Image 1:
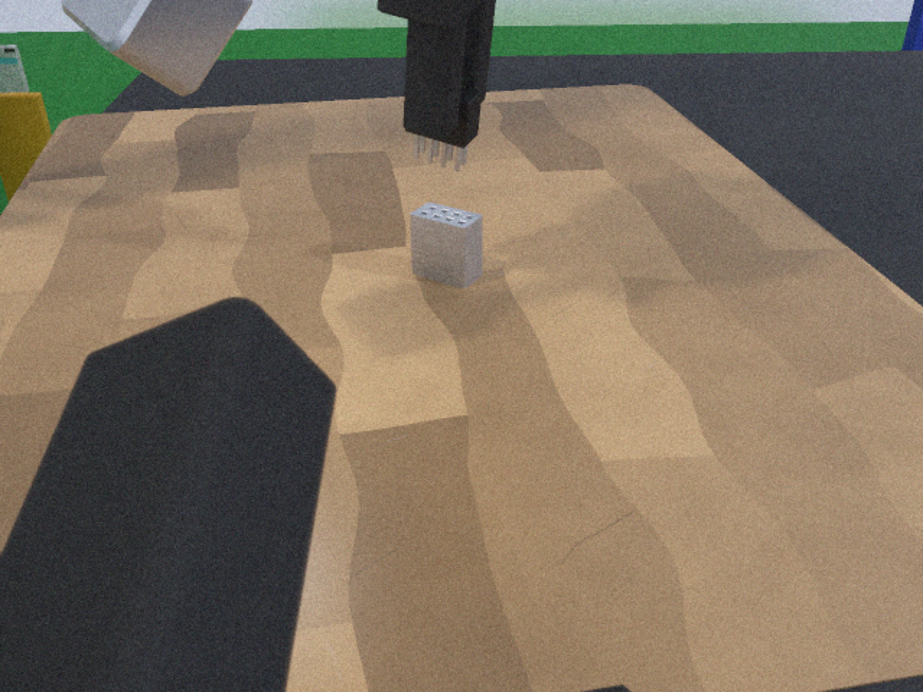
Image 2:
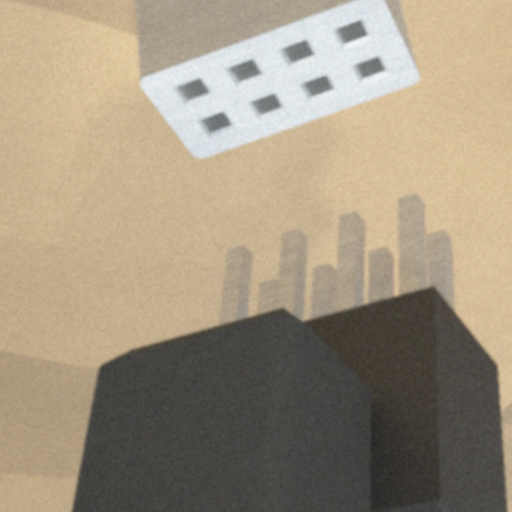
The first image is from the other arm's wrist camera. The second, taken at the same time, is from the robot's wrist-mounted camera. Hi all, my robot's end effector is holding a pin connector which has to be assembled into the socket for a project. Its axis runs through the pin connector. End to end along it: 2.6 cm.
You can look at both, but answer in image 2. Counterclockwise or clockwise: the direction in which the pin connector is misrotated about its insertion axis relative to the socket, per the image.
counterclockwise
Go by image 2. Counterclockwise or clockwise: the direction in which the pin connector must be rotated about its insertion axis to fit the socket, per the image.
clockwise
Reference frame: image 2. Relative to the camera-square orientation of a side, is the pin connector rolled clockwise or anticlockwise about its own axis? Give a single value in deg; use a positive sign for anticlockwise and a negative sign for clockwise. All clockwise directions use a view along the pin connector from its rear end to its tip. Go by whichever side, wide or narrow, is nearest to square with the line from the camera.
29
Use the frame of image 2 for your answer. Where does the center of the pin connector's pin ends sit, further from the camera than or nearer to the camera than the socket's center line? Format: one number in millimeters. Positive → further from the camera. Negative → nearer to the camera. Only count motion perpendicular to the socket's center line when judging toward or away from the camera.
-0.6
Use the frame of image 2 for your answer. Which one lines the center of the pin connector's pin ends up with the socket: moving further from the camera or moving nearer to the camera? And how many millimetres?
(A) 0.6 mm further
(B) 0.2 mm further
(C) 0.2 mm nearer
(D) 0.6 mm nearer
A
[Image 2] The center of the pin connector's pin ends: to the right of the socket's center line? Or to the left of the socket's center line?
Right
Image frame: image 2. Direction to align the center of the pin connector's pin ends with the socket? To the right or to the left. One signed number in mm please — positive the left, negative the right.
2.3
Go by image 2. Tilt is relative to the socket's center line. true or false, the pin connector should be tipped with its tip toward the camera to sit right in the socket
true
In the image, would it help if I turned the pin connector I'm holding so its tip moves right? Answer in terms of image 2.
No
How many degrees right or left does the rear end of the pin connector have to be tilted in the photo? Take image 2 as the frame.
10° right.
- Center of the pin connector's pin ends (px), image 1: (439, 161)
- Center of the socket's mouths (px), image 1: (446, 214)
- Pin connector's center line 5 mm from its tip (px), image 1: (440, 147)
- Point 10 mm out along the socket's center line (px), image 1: (445, 187)
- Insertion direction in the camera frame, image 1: [0.00, 0.85, 0.53]
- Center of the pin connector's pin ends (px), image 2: (338, 245)
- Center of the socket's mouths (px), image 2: (282, 81)
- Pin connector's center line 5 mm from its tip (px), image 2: (336, 297)
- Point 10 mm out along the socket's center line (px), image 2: (296, 166)
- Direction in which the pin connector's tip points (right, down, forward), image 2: [0.03, -0.74, 0.68]
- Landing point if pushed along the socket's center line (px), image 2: (307, 72)
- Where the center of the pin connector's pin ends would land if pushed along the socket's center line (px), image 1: (440, 213)
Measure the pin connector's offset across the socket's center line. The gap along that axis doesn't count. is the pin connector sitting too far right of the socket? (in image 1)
no
